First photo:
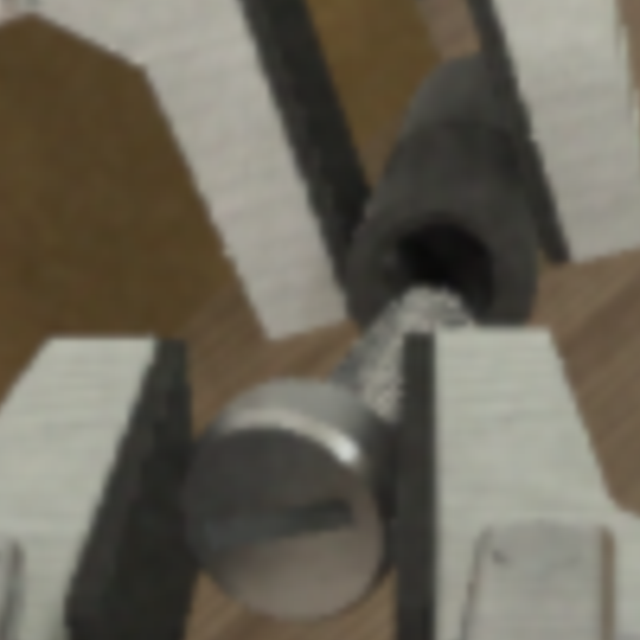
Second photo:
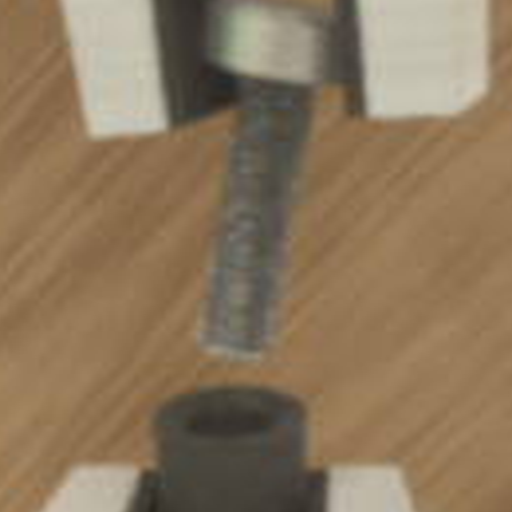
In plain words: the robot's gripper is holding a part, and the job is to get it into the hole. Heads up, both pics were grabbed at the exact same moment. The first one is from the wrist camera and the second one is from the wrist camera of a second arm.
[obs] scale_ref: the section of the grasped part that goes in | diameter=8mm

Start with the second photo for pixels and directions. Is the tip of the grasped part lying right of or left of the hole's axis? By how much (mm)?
1 mm right

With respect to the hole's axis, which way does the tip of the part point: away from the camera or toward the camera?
Away

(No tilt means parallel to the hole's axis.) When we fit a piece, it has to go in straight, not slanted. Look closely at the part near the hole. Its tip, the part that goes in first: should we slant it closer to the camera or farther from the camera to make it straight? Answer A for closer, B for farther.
A

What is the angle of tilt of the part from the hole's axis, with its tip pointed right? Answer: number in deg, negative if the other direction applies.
-10.3

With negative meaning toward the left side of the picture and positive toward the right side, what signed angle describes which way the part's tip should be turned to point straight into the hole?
+10.3°

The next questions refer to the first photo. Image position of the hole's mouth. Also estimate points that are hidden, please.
(440, 283)

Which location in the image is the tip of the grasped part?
(432, 333)

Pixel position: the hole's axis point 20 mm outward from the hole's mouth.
(415, 375)

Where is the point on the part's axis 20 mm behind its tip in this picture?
(352, 433)

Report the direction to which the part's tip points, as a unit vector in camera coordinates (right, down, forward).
[0.26, -0.40, 0.88]

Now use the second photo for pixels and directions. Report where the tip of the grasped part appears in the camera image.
(233, 345)

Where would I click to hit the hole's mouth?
(229, 413)

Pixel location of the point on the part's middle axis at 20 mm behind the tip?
(265, 154)

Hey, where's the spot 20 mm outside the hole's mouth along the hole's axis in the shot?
(222, 222)

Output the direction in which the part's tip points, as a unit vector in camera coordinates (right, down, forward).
[-0.18, 0.83, 0.52]

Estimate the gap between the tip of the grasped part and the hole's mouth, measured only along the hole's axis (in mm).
7

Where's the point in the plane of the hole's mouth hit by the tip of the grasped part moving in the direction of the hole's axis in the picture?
(235, 406)

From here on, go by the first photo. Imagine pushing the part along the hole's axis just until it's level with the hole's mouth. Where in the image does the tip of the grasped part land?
(440, 304)

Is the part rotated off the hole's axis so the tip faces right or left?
Right

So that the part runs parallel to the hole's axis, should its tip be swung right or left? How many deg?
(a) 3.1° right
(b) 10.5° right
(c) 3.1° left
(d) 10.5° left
d

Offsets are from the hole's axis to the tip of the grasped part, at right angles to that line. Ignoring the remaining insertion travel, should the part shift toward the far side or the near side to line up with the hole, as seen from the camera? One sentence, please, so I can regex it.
It should shift toward the near side.

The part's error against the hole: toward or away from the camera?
Away
